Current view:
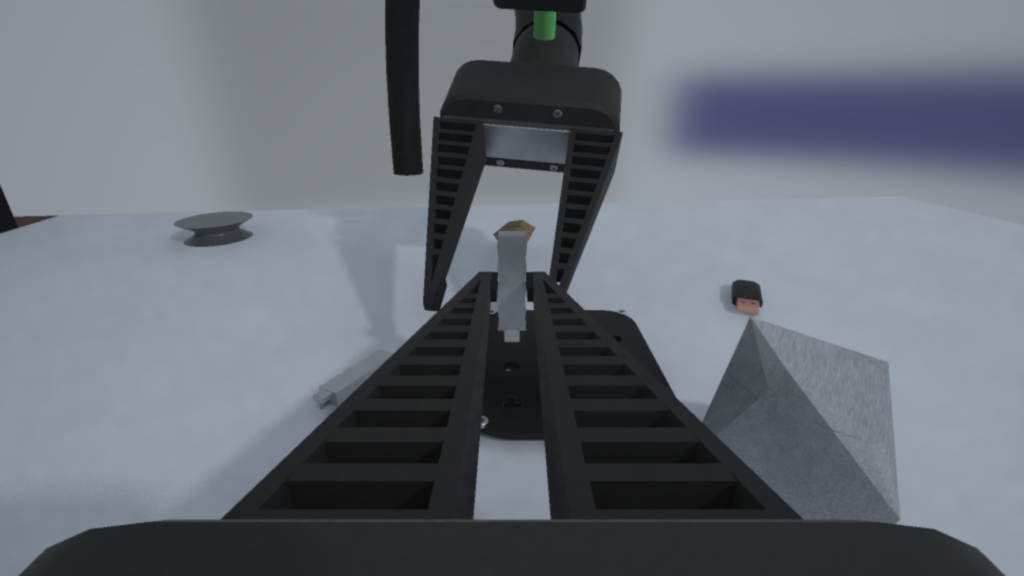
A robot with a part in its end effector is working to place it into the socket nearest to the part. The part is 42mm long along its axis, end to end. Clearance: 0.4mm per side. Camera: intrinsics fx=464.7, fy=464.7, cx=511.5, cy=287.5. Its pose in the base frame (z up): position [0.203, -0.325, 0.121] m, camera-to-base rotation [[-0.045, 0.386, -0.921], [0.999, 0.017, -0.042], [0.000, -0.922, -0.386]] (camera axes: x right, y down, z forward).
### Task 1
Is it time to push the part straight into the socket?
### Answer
Yes. It's lined up and straight, so slide it straight in.
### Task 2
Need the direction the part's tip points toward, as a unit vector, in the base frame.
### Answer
[0.00, 0.00, -1.00]
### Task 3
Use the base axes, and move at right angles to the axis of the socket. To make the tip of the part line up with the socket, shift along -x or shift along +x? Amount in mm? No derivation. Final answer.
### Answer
0.0 mm
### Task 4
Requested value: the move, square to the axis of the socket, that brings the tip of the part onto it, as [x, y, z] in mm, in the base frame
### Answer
[0.0, 0.0, 0.0]
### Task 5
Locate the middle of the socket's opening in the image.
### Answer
[511, 401]
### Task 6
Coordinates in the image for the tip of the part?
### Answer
[511, 338]
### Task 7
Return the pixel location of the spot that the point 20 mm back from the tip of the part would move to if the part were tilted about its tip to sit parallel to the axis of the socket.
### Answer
[511, 290]
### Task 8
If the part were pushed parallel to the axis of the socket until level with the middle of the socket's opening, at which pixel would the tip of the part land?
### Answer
[511, 401]
